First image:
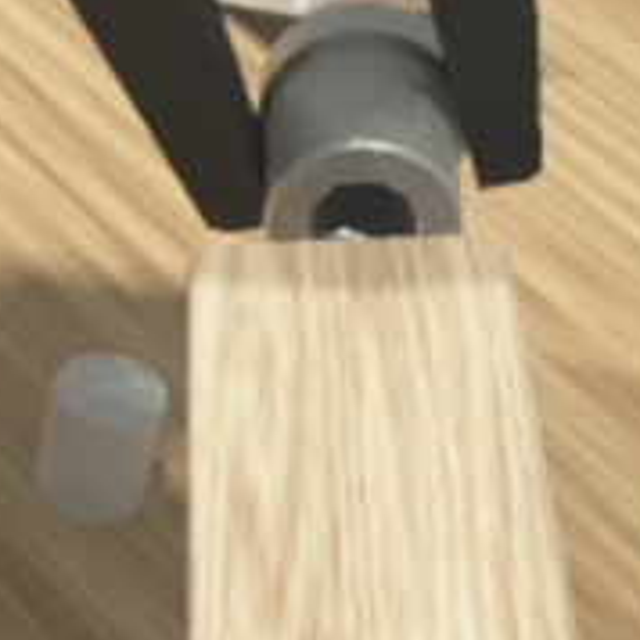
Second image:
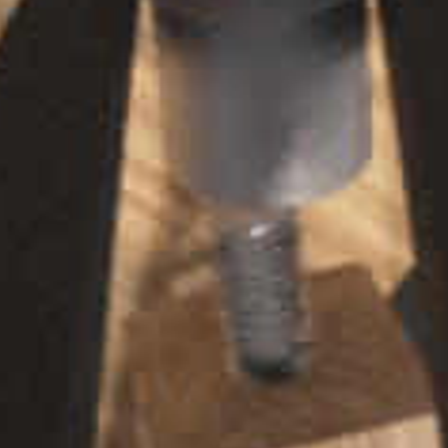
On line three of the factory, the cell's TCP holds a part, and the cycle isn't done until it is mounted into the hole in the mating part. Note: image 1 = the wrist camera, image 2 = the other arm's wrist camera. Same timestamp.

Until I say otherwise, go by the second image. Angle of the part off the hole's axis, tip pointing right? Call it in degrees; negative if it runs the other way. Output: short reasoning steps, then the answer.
Tip at [250, 205]
20 mm back along its center line: [277, 401]
If it were straight, that would be at [262, 396]
The difference has a component of 14.9 px right
At about 11.23 px/mm, that's 14.9 / 11.23 = 1.3 mm
Its tail end leans asin(1.3 / 20) = 4° that way, so its tip points left
=> -4
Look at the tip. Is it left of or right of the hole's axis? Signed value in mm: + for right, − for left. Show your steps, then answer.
Tip at [250, 205], hole at [268, 154]
Gap along the axis ≈ 5.0 mm
Pushed straight in, it lands at [246, 153]
Its miss has a component of 22.1 px left
Scale that way ≈ 12.11 px/mm
Offset = 22.1 / 12.11 = 1.8 mm
=> -1.8
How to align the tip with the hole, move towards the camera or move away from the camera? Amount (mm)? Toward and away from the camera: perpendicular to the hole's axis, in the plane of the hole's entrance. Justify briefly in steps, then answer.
The second image: tip at [250, 205], hole at [268, 154]
The first image: tip at [343, 269], hole at [363, 228]
Let g be the gap along the axis, d the offset away from the second image's camera, and s the offset to the right in the second image
s ≈ -1.8 mm
In the second image it looks 4.1 mm out along the axis: 0.86 g - 0.51 d = 4.1
In the first image it looks 3.4 mm out along the axis: 0.55 g + 0.82 d - 0.17 s = 3.4
Solving: g = 5.0 mm, d = 0.4 mm
=> 0.4 mm towards
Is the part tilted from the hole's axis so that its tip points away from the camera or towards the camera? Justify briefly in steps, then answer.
Tip at [250, 205]
20 mm back along its center line: [277, 401]
If it were straight, that would be at [262, 396]
The difference has a component of 6.6 px towards the camera
At about 7.56 px/mm, that's 6.6 / 7.56 = 0.9 mm
Its tail end leans asin(0.9 / 20) = 3° that way, so its tip points away from the camera
=> Away
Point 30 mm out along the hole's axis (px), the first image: [362, 453]
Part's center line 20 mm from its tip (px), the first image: [354, 407]
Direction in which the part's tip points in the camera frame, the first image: [-0.05, -0.46, 0.89]
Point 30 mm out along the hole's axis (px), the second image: [285, 442]
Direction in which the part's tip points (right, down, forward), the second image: [-0.12, -0.93, -0.34]
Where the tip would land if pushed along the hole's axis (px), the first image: [343, 236]
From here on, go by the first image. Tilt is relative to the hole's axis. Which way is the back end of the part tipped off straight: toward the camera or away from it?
The back end is tipped toward the camera.
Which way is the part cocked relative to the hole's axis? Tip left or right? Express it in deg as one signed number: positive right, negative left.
-3
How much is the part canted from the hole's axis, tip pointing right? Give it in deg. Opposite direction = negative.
-3
